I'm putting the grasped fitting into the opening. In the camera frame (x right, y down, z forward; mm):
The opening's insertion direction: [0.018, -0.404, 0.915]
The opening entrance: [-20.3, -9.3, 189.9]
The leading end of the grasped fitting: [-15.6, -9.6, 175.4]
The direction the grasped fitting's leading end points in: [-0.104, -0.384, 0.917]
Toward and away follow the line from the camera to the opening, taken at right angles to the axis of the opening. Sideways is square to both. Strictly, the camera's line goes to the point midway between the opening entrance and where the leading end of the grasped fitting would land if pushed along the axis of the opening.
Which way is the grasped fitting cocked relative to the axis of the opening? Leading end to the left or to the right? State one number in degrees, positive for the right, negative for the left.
-6
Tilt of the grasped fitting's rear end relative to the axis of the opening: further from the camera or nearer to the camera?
nearer
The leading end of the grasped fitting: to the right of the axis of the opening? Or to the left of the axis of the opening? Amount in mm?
right, 2.8 mm
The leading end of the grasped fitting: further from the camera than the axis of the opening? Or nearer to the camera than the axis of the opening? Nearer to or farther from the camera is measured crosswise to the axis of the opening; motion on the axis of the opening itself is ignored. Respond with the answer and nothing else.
nearer
